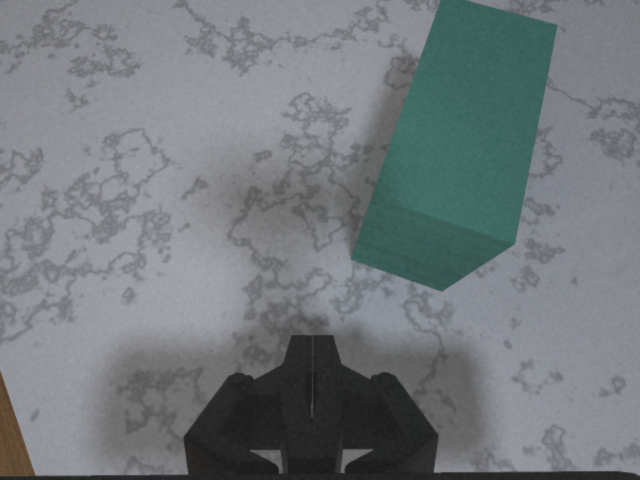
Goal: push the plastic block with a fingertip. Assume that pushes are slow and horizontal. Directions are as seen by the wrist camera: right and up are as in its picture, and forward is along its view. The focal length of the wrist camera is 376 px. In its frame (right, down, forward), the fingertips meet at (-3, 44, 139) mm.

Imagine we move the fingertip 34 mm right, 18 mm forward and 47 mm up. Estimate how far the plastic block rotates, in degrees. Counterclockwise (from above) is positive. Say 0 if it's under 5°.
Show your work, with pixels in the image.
The push goes from (312, 358) to (393, 232).
In the image, it goes mostly up.
The center of mass is at (442, 155). Projected to the push's height, it's at (434, 169).
The push's line passes through the center of mass.
Pushing up, through the center of mass, slides it with almost no turn.
Answer: 0

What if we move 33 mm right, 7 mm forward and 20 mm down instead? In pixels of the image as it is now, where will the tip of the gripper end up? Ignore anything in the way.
(396, 405)

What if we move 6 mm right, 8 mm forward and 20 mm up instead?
(328, 301)

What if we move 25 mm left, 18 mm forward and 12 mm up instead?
(254, 316)
